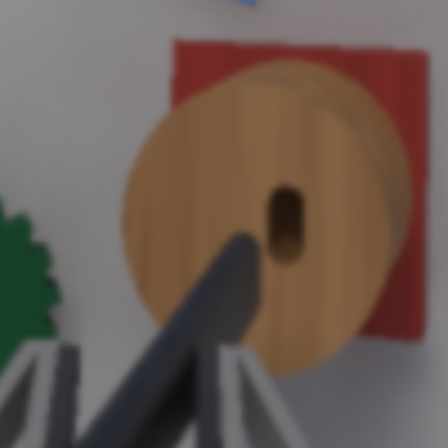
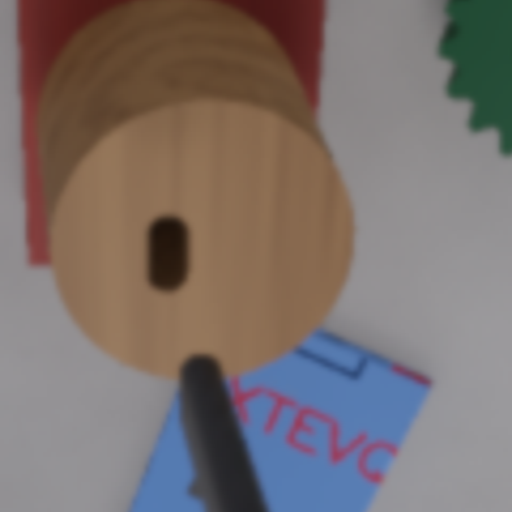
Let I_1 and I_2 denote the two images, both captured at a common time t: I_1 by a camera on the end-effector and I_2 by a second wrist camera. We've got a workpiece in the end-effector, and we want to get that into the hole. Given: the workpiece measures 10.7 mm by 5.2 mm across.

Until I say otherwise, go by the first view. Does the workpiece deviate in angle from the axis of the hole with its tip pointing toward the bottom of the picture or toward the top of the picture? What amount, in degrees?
Up, 5°
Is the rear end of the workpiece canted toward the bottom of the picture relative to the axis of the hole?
Yes
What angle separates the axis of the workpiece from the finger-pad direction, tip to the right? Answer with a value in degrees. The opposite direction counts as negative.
13
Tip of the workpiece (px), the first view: [243, 275]
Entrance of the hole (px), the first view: [285, 225]
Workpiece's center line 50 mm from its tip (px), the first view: [149, 416]
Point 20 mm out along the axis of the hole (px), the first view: [263, 250]
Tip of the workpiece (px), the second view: [200, 395]
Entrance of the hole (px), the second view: [167, 254]
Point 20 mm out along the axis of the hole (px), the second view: [185, 327]
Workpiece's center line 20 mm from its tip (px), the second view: [226, 479]
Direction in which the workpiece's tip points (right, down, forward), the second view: [-0.18, -0.54, 0.82]
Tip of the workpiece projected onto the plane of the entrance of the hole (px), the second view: [167, 253]
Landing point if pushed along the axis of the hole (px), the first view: [285, 226]
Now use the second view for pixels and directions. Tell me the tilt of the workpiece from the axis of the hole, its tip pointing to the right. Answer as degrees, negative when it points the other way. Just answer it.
-2
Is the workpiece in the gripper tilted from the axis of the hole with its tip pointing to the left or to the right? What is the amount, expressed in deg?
Left, 2°
